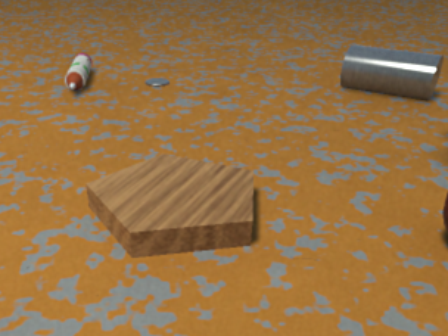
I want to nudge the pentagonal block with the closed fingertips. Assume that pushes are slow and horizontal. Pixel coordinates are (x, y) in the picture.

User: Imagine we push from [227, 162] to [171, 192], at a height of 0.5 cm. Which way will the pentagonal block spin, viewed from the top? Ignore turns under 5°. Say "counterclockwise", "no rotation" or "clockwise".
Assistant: counterclockwise
